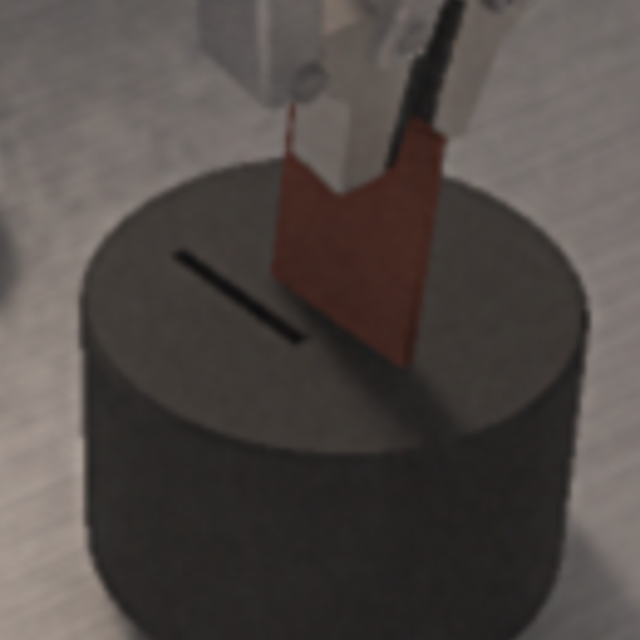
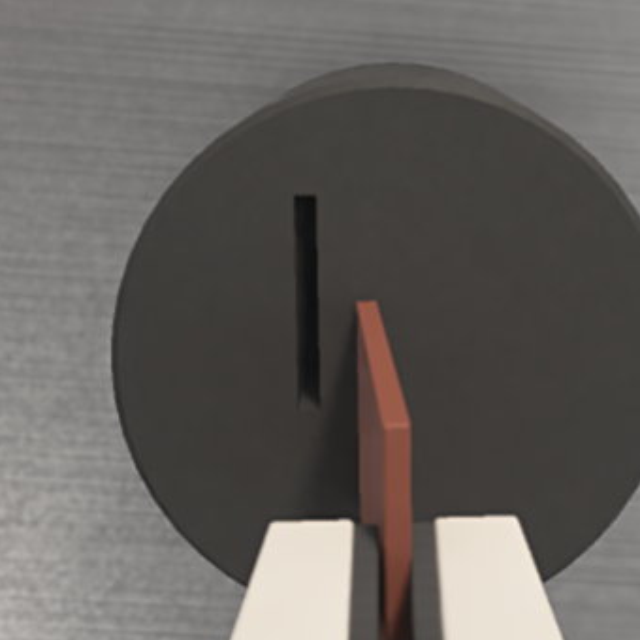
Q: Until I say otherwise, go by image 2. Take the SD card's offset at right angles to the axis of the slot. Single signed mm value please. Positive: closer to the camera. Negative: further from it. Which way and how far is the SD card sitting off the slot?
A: -11

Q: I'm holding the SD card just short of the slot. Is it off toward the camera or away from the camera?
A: It's off away from the camera.

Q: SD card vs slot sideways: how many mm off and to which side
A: 8 mm, right

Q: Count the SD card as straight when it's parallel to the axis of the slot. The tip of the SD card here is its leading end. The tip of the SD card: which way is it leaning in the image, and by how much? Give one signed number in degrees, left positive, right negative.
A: 5°

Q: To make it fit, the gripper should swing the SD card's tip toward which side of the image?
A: Right

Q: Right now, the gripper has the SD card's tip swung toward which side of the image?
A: Left
